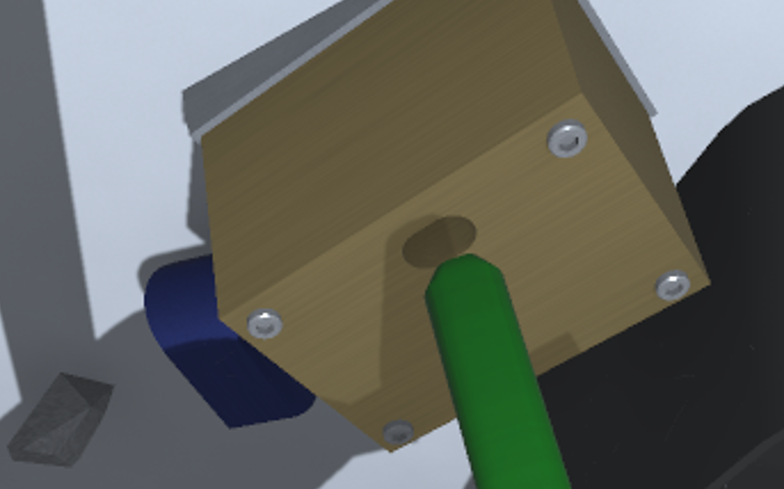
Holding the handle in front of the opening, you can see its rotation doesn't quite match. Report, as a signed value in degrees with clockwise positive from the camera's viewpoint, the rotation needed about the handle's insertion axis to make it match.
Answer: -17 degrees
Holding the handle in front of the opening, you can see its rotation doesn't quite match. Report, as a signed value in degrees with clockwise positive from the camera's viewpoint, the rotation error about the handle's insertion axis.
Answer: +17 degrees
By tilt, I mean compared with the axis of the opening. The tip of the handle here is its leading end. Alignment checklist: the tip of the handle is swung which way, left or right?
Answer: left
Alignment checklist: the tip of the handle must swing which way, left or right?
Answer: right
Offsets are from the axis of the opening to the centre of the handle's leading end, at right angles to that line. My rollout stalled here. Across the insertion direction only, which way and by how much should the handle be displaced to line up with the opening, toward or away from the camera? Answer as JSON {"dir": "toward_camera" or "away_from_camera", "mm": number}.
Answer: {"dir": "away_from_camera", "mm": 16.4}
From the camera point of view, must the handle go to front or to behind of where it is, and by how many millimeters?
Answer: To behind, 16.4 mm
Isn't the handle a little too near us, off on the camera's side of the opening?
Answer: Yes
